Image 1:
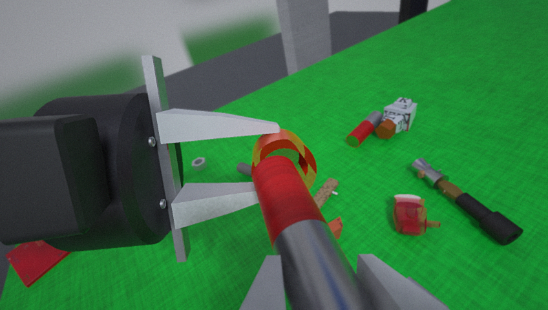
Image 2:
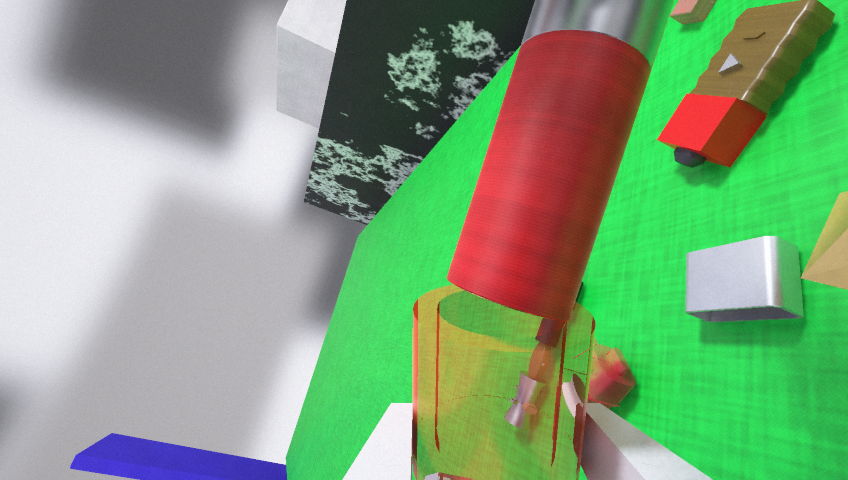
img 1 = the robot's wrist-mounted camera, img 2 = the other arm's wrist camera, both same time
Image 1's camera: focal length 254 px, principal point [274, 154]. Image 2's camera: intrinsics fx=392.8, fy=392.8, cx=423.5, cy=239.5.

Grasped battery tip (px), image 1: [273, 173]
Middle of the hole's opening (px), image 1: [284, 171]
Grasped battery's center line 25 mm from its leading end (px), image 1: [289, 210]
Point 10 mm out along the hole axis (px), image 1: [286, 178]
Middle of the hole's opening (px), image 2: [500, 309]
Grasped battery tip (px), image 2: [505, 299]
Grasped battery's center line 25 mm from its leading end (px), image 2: [551, 157]
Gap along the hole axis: 4.0 mm
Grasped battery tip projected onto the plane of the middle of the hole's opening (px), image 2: [503, 321]
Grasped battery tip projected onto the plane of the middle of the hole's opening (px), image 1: [273, 171]
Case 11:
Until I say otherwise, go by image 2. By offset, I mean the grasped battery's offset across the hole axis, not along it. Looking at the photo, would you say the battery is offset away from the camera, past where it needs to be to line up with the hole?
No
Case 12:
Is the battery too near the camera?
Yes
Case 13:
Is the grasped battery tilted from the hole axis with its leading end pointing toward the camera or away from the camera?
Toward
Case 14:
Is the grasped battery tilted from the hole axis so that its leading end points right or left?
Left
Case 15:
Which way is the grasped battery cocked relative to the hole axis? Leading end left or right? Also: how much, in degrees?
14° left
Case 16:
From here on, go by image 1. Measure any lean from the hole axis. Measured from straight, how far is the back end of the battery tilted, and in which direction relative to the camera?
19°, away from the camera
